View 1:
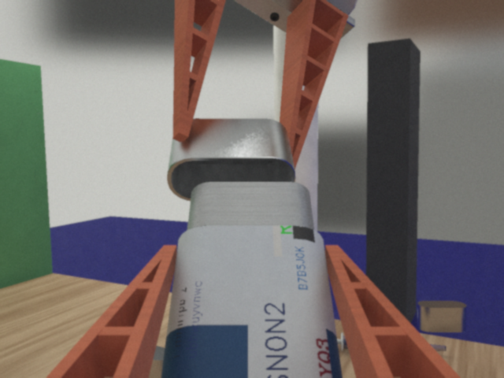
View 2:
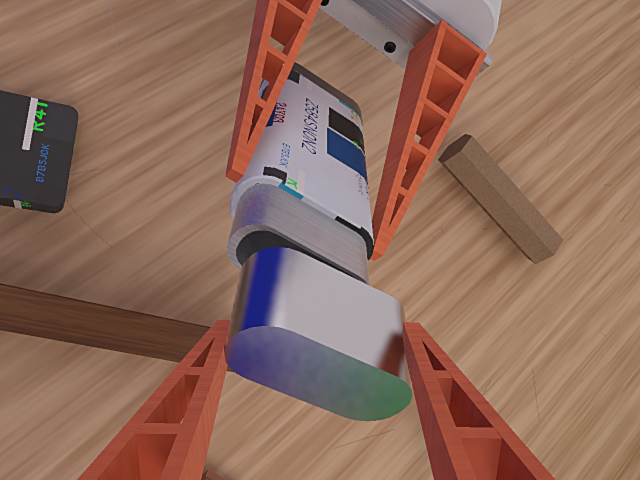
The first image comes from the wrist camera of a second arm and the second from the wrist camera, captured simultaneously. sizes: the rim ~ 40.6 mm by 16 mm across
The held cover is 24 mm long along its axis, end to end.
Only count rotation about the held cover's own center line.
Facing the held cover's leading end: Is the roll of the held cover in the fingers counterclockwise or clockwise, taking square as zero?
Counterclockwise
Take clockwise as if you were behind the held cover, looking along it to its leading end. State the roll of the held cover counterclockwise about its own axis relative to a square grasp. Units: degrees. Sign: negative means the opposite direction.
-31
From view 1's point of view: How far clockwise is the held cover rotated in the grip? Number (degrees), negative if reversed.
-31
